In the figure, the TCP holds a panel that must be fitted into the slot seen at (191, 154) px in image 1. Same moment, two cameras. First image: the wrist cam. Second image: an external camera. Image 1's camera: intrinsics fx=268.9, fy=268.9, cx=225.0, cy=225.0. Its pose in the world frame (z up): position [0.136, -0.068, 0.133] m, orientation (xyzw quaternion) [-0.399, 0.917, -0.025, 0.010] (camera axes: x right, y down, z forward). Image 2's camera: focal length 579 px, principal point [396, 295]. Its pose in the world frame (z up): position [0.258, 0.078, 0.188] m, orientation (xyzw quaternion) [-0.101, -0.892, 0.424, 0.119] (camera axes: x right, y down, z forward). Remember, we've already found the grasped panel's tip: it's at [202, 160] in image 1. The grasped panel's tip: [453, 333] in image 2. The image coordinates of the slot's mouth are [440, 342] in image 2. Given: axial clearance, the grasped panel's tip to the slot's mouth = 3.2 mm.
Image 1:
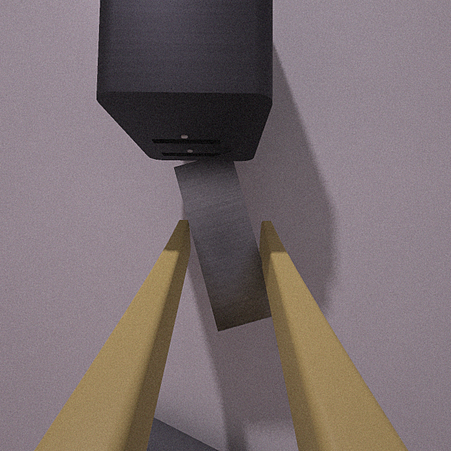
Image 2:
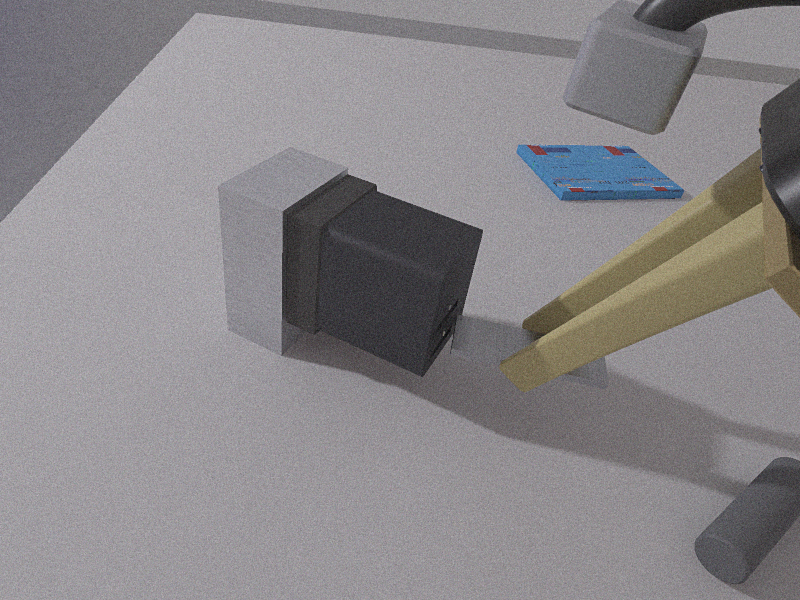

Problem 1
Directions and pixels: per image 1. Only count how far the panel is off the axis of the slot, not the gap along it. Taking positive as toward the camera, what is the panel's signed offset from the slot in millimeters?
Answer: +3.4 mm

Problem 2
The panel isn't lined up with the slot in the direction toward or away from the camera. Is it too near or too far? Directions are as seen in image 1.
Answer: Too near

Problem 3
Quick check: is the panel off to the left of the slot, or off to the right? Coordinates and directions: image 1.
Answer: It's off to the right.

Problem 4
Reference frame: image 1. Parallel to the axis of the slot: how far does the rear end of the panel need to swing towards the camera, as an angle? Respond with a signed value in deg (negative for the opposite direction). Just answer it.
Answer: -2

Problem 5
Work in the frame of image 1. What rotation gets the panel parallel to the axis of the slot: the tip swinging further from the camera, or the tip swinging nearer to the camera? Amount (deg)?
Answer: 2° nearer

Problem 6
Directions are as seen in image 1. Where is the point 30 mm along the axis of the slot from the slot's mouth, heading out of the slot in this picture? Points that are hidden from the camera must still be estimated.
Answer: [190, 230]

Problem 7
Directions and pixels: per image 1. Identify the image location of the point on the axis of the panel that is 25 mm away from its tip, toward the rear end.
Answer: [219, 223]

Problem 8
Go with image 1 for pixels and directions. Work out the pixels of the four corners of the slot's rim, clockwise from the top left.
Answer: [161, 152], [220, 153], [220, 156], [163, 155]

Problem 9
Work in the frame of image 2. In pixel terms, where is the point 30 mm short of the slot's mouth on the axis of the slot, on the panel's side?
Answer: [508, 371]

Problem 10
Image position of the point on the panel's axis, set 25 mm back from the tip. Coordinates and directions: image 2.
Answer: [512, 347]

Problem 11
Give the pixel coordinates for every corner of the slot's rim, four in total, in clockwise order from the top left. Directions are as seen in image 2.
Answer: [452, 323], [450, 330], [428, 362], [430, 354]

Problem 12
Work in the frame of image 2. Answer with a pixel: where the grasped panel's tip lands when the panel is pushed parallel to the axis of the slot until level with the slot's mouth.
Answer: [446, 330]

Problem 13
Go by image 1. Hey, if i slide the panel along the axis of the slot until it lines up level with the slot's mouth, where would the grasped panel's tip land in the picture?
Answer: [202, 152]

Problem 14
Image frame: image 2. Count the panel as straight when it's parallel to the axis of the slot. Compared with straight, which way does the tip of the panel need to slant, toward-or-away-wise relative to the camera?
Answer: Away from the camera

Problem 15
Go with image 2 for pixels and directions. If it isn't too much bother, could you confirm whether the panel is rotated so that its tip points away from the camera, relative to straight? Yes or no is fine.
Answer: No
